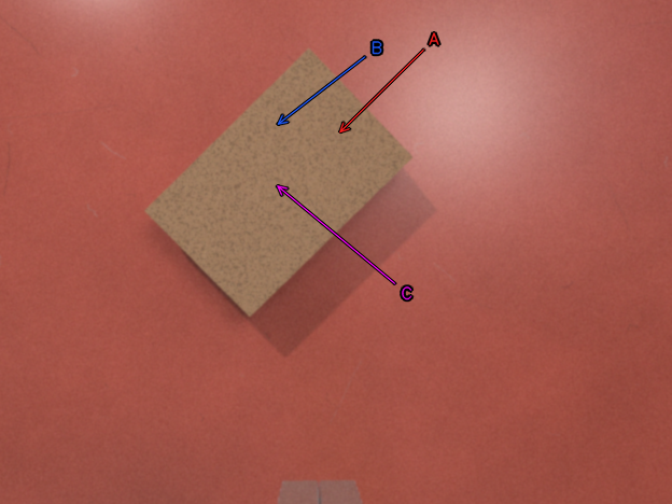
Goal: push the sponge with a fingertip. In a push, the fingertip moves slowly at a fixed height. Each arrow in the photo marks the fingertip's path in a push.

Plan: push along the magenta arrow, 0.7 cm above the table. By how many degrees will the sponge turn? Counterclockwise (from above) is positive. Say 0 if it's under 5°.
0

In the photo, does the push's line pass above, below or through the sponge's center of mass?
Through it

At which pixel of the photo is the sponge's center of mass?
[280, 187]

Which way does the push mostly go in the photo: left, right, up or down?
left
